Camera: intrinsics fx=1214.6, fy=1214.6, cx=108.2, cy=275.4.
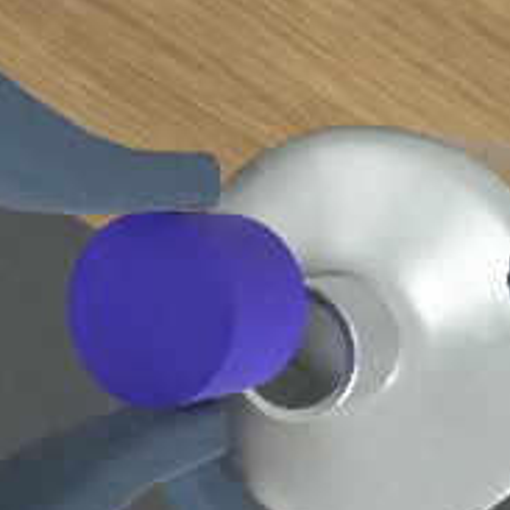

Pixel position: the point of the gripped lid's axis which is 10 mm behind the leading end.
(183, 306)
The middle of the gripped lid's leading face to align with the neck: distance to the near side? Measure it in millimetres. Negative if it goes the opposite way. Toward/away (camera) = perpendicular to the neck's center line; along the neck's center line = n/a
2
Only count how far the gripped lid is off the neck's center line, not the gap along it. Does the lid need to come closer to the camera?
Yes.
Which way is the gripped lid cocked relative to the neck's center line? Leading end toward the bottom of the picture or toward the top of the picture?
Down
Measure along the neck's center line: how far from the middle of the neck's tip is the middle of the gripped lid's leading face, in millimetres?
11 mm
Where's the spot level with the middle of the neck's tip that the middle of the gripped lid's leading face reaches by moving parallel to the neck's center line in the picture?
(265, 295)
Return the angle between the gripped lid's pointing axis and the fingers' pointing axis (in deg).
3.1
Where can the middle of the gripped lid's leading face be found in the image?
(225, 302)
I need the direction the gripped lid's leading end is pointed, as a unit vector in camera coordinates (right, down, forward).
[0.55, -0.02, 0.83]
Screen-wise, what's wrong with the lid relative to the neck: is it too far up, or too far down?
It's too far up on the screen.
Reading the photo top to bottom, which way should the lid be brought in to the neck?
Toward the bottom
